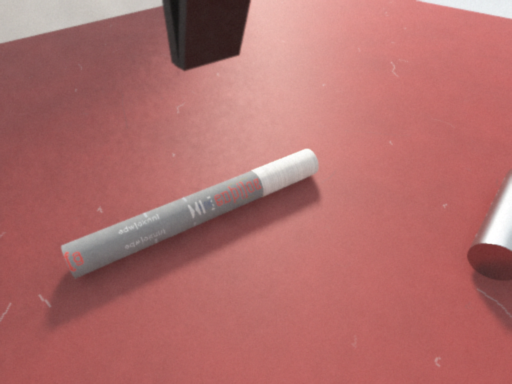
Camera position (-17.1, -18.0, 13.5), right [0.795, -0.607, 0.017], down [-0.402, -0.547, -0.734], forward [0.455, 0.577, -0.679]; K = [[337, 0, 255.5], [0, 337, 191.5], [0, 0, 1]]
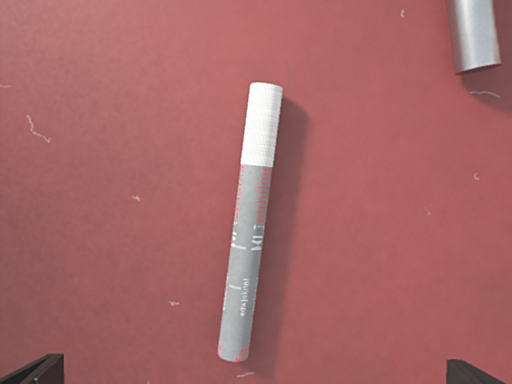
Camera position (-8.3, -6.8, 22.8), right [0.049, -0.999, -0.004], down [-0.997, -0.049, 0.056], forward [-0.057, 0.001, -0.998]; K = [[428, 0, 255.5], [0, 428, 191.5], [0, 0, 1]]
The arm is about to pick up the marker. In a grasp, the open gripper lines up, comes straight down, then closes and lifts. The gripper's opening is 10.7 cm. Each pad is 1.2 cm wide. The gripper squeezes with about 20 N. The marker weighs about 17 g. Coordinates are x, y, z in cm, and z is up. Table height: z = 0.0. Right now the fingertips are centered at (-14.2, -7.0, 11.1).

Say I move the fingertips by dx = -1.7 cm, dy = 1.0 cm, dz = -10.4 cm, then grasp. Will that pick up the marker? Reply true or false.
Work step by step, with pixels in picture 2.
Open fingertips: (133, 310) and (336, 312)
Their height above the table: 0.7 cm
Way in: clear.
The fingers overlap it by 0.9 cm from their tips.
Width at the pads: 1.7 cm
Once gripped, the pads press on it about 5° from head-on.
Weight: about 17 g
Center of mass: (249, 222), 4.8 cm horizontally from the middle of where it's gripped
The pads can hold that.
Answer: true

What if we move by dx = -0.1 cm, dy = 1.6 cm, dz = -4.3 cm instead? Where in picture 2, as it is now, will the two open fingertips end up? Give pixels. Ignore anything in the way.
(72, 319) and (352, 323)

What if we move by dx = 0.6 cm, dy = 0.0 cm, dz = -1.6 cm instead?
(87, 332) and (424, 337)

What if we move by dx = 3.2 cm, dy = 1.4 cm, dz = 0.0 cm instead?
(16, 259) and (403, 264)

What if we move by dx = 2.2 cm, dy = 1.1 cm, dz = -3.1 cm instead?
(74, 268) and (379, 272)
